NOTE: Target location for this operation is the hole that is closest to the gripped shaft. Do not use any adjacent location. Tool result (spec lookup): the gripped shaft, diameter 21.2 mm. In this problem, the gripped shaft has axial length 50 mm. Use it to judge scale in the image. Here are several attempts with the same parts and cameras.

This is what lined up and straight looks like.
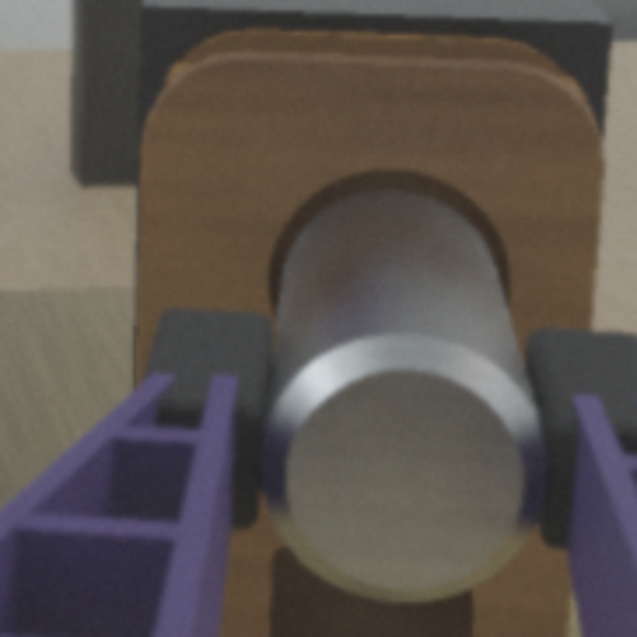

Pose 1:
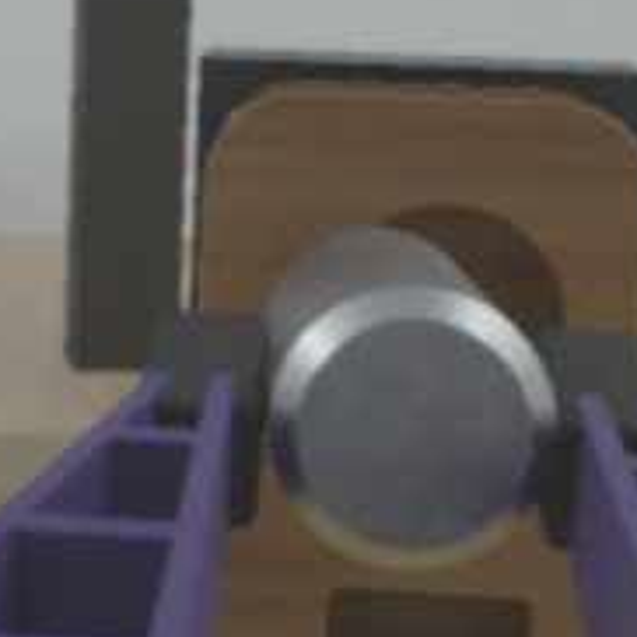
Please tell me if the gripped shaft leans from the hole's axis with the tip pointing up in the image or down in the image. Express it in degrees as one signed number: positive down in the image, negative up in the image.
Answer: +3
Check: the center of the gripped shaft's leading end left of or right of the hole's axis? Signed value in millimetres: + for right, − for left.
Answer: -7.5
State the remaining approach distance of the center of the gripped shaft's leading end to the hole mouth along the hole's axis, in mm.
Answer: Unclear from nearly end-on: about 0 to 6 mm. A look from the side would help.

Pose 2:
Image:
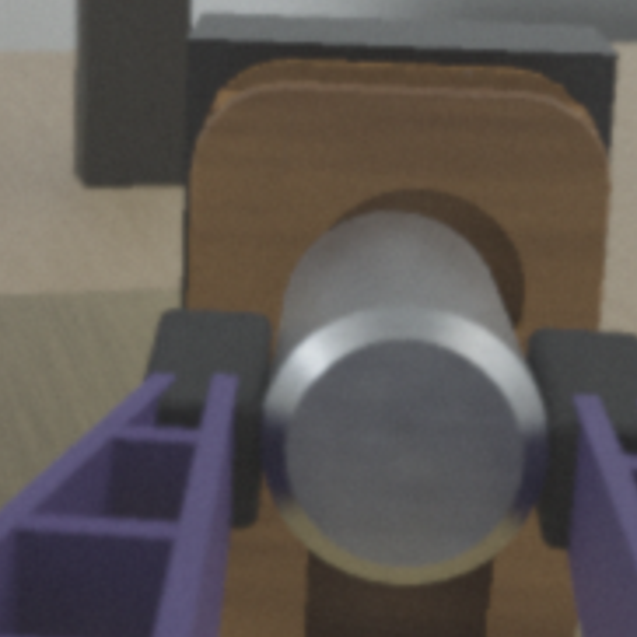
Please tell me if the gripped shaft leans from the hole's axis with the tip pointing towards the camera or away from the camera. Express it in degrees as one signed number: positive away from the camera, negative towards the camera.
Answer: +5
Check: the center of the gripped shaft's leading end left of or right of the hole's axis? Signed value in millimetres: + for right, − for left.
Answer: -2.8
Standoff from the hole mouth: 18.8 mm

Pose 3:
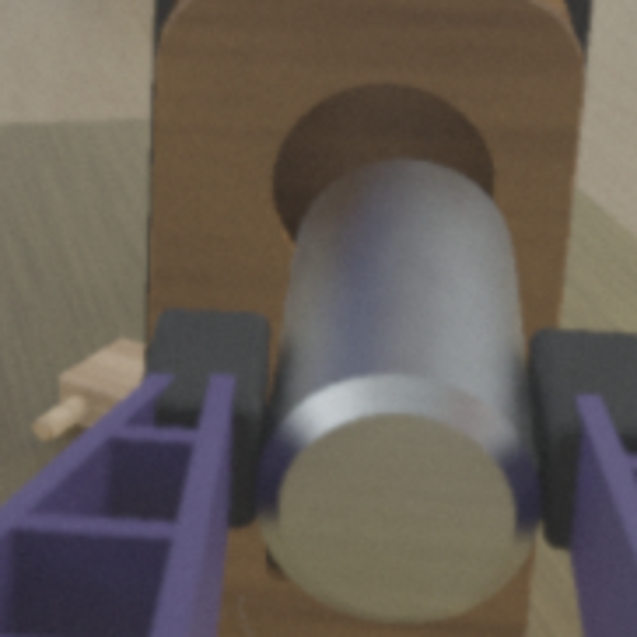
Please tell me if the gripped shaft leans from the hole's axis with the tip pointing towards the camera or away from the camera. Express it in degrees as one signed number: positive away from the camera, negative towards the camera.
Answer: -1
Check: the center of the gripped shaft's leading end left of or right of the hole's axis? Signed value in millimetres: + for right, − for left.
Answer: +1.8
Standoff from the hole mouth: 17.7 mm

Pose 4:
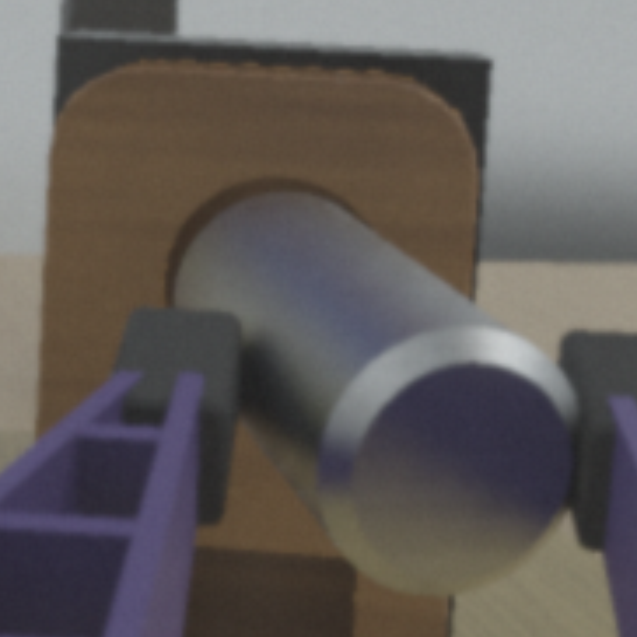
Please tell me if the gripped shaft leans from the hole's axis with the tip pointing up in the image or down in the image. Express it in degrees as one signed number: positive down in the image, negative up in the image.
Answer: -6
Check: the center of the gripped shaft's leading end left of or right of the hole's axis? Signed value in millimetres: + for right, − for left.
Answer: +0.1
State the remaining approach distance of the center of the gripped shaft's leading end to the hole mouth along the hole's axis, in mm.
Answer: Unclear from nearly end-on: about 0 to 15 mm. A look from the side would help.

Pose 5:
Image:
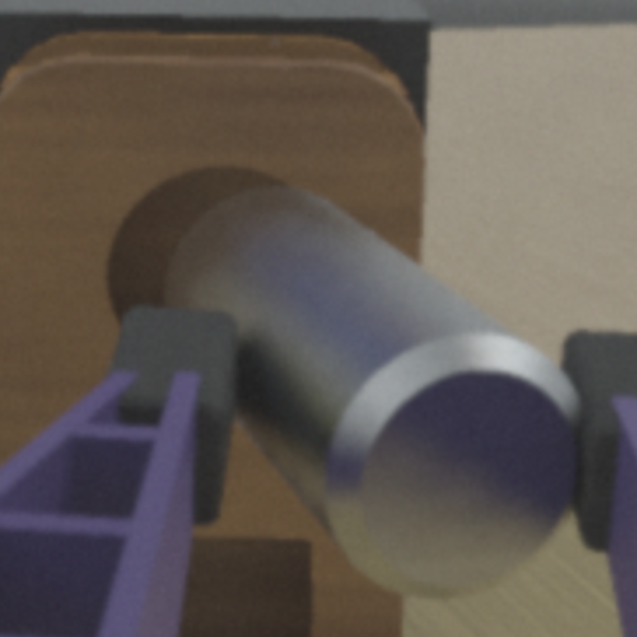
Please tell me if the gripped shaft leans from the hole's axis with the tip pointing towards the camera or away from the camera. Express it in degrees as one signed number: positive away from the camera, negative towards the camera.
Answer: -3
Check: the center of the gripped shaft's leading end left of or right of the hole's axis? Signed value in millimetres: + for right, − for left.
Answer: +3.9
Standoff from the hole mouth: 6.3 mm

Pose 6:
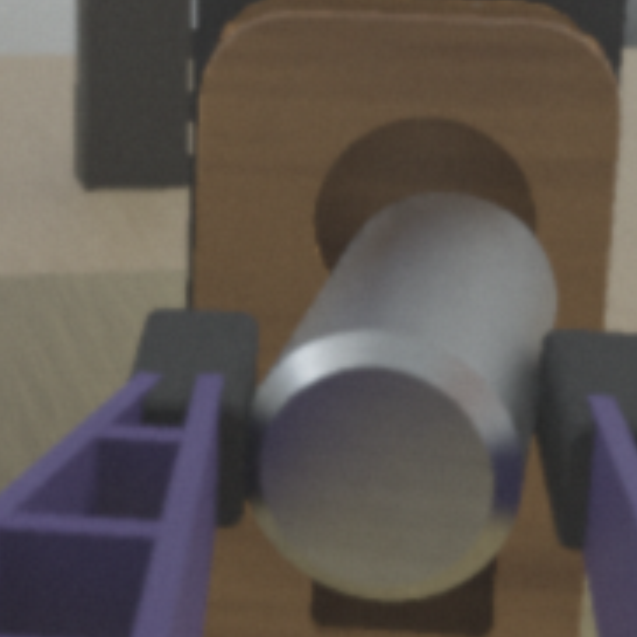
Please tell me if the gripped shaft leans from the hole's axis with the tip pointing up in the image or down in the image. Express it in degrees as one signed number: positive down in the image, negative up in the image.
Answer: 0
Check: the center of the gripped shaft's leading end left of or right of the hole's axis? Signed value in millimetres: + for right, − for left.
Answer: +1.6
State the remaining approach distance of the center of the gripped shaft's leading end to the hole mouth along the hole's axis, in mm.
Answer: Unclear from nearly end-on: about 2 to 23 mm. A look from the side would help.

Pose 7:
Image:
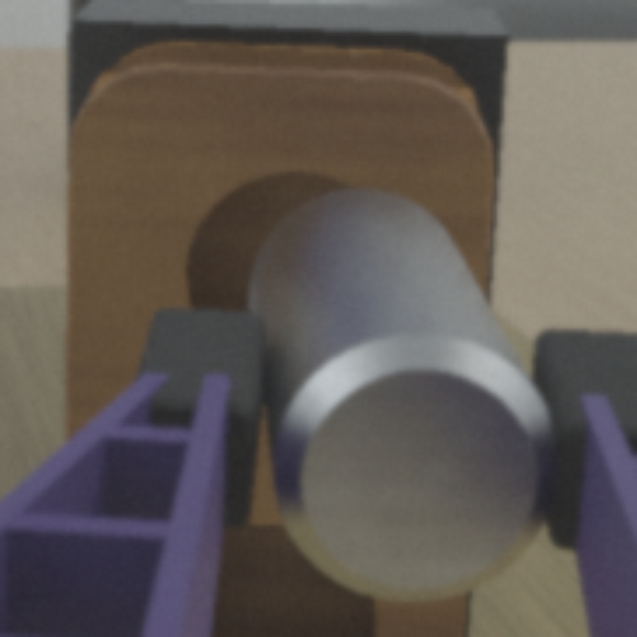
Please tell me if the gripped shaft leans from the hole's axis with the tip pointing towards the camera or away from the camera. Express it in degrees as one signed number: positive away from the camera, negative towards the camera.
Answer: 0
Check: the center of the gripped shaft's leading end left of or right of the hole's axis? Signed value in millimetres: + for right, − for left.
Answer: +6.2
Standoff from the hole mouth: 13.8 mm
